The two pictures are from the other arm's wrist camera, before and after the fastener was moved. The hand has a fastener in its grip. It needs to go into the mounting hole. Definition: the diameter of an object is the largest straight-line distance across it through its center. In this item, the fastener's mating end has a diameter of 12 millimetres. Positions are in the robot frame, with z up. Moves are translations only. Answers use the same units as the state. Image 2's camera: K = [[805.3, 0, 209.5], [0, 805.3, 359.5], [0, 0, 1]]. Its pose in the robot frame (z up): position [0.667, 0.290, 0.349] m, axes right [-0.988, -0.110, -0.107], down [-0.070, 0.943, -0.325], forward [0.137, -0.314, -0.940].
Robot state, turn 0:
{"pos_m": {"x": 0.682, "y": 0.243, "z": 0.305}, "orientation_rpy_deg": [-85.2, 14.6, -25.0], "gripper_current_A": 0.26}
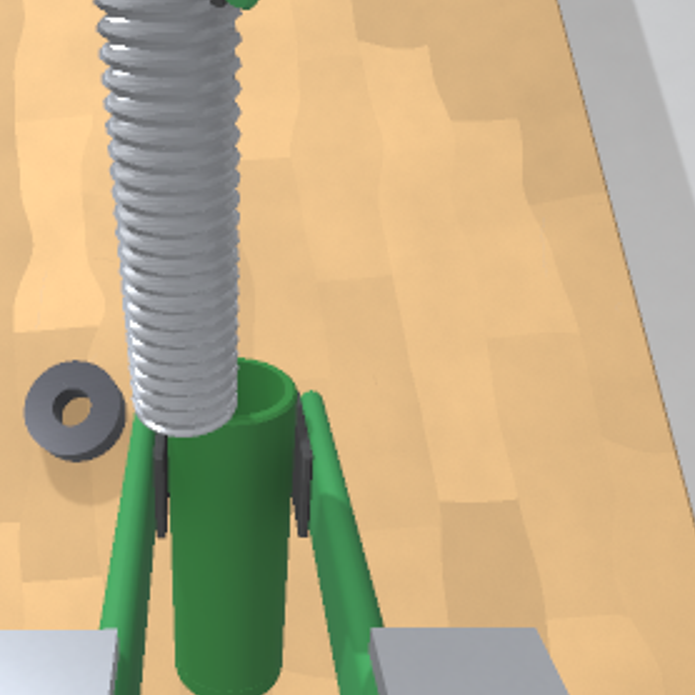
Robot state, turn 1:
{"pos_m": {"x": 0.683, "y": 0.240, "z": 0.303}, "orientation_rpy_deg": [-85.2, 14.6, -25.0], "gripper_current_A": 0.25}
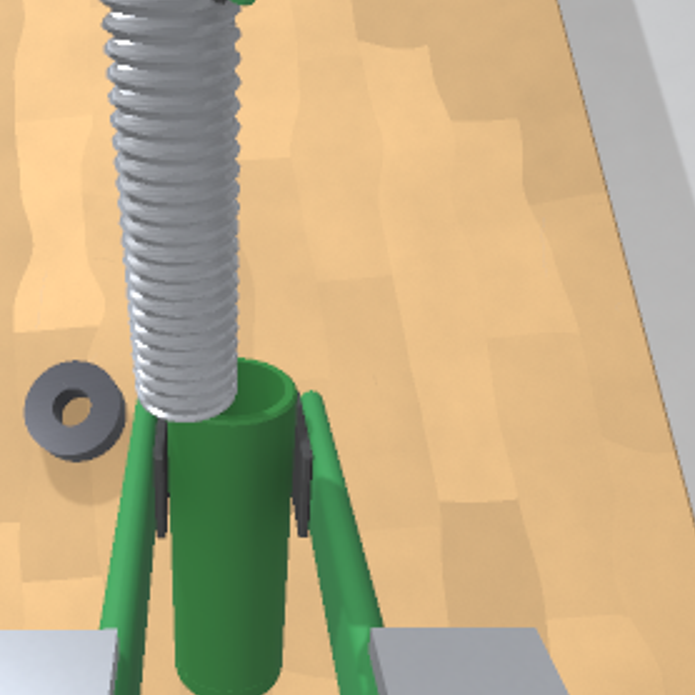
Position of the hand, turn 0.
{"x": 0.682, "y": 0.243, "z": 0.305}

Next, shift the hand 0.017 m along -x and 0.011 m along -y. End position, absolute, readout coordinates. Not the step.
{"x": 0.666, "y": 0.229, "z": 0.303}

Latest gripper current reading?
0.25 A
